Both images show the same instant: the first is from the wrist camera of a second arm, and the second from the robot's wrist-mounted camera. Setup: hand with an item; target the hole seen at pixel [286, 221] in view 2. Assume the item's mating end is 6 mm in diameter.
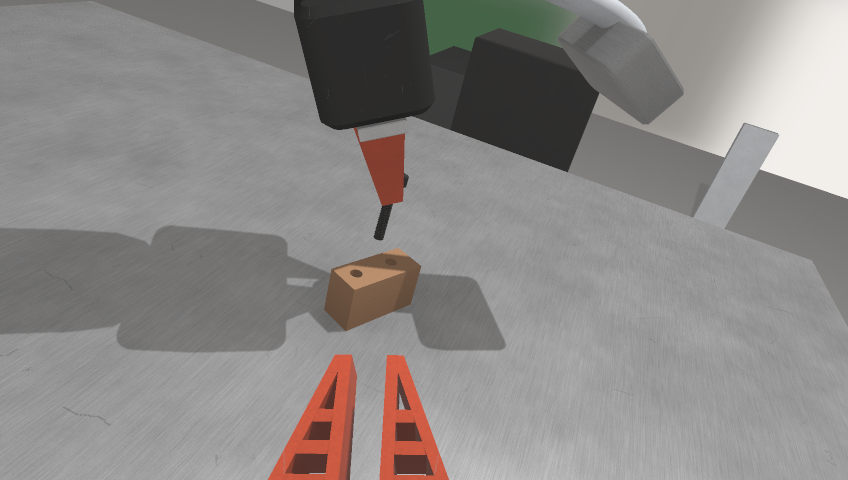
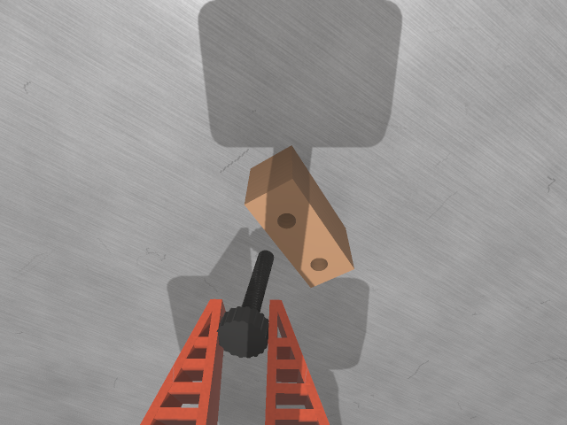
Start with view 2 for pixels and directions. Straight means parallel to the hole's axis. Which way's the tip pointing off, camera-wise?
Away from the camera.
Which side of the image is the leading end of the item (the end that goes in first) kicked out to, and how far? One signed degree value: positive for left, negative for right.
-7°
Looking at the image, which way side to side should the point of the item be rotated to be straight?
Left
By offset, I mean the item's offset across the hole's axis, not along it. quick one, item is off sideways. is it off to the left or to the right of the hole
to the left
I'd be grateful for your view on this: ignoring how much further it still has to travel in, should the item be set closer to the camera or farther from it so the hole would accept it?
closer
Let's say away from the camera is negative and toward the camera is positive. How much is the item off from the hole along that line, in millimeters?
-8.6 mm
